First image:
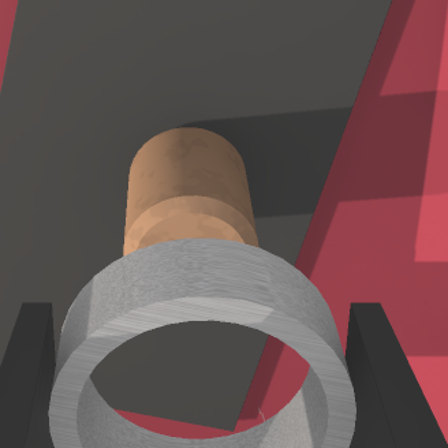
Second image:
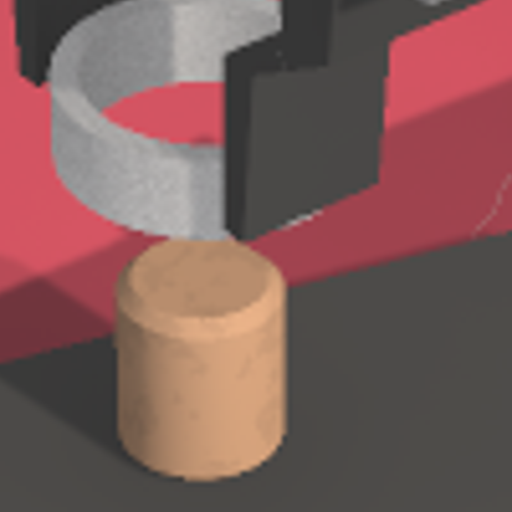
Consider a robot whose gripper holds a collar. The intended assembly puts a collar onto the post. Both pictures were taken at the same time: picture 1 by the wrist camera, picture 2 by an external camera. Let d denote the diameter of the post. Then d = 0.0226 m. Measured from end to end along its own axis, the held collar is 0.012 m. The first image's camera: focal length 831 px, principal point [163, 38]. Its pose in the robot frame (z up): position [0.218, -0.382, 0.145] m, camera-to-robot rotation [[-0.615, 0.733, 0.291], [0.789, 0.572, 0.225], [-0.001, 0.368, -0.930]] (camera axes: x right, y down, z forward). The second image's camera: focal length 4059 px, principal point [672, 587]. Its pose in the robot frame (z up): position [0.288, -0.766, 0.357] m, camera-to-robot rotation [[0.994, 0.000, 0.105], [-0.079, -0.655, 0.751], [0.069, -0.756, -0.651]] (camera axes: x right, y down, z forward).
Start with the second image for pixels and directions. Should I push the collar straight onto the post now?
Yes. It's lined up and straight, so push it straight on.
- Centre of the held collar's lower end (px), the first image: [198, 353]
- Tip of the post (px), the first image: [191, 261]
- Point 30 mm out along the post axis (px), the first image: [198, 402]
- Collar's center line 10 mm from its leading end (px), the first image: [201, 407]
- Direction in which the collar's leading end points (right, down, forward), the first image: [0.00, -0.37, 0.93]
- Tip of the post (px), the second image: [200, 276]
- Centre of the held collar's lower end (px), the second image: [206, 151]
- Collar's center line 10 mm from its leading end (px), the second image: [205, 87]
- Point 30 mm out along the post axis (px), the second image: [198, 88]
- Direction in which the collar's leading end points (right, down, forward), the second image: [-0.07, 0.76, 0.65]
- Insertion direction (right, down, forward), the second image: [-0.07, 0.76, 0.65]
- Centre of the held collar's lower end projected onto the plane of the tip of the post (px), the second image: [207, 271]
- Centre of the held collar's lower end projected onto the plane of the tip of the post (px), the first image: [194, 269]

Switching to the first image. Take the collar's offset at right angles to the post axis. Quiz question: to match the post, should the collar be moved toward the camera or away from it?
Toward it

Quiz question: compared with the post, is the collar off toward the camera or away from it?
Away from it
